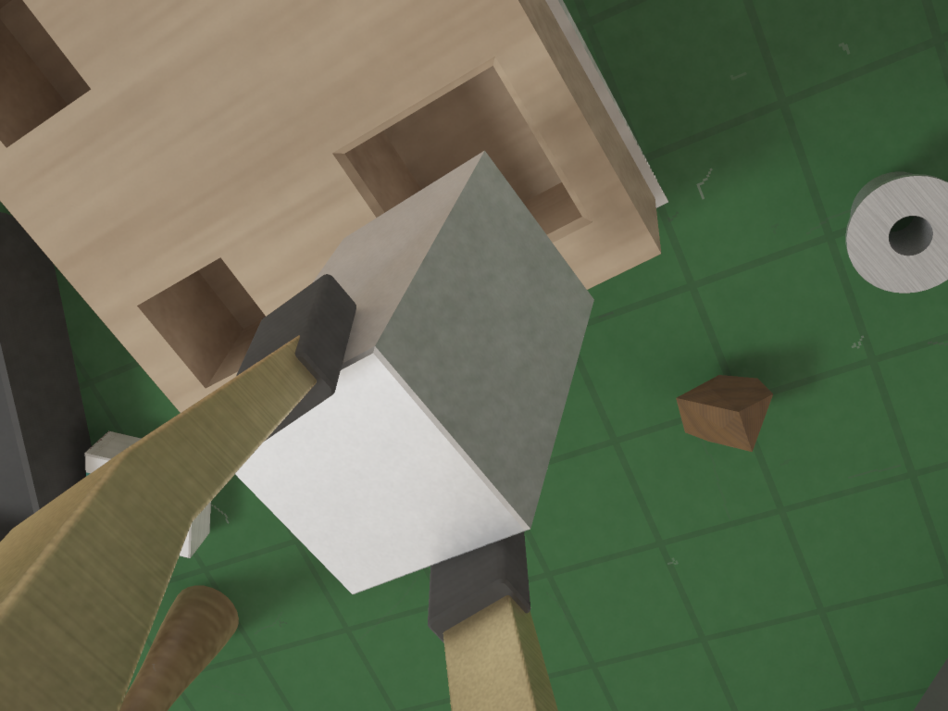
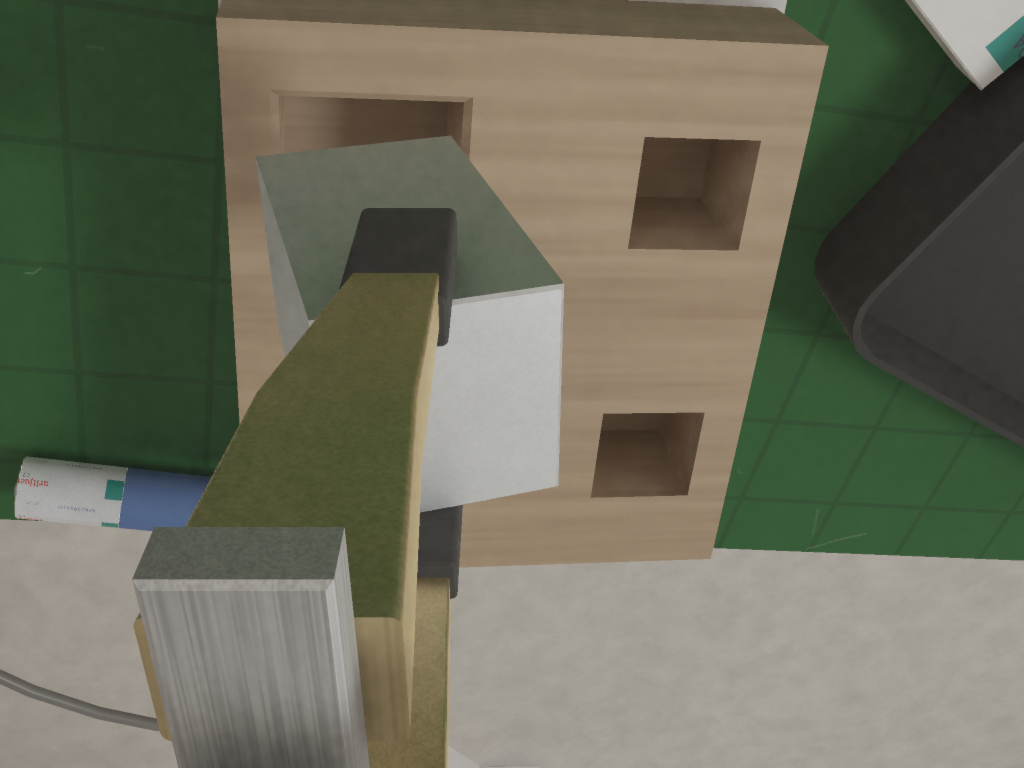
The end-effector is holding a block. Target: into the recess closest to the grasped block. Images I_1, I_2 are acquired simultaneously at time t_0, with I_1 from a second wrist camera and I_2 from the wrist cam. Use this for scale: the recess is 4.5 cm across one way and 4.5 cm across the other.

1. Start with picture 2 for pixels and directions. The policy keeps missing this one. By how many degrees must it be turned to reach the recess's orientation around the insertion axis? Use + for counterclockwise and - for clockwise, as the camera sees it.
-5°
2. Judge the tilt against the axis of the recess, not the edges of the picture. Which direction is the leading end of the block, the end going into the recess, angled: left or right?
left
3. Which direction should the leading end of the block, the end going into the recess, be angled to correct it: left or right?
right
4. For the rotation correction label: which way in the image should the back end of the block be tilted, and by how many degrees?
Left, 9°
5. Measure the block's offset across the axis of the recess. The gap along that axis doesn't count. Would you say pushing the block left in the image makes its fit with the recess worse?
Yes
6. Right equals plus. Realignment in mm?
3.1 mm
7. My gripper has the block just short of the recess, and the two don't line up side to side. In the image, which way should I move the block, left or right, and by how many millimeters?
Right, 3.1 mm
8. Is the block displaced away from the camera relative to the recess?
No
